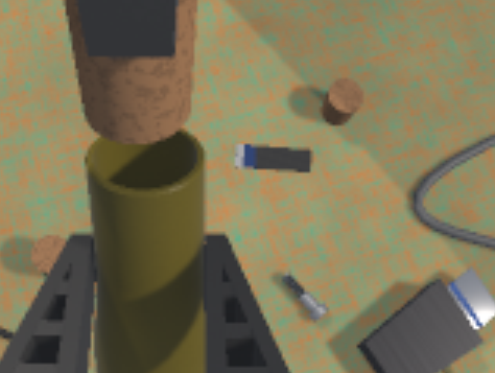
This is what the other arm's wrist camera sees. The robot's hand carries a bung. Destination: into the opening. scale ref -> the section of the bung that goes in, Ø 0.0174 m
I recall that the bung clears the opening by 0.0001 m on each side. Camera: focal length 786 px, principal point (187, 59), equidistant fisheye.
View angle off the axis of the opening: 52°

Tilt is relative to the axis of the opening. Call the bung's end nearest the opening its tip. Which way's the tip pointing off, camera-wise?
Away from the camera.

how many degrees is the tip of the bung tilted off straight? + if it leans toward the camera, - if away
-7°
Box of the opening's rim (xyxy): [92, 124, 197, 189]
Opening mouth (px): (145, 155)
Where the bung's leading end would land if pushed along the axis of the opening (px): (140, 174)
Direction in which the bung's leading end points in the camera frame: [0.00, 0.78, 0.62]
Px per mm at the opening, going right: 6.0
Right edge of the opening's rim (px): (197, 152)
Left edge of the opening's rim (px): (92, 157)

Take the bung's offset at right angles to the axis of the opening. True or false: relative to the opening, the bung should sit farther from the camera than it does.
True

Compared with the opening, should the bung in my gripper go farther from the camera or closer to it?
It should go farther from the camera.
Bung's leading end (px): (137, 106)
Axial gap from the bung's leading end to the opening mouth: 13 mm
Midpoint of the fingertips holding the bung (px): (140, 15)
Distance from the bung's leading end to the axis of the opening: 5 mm
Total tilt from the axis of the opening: 7°
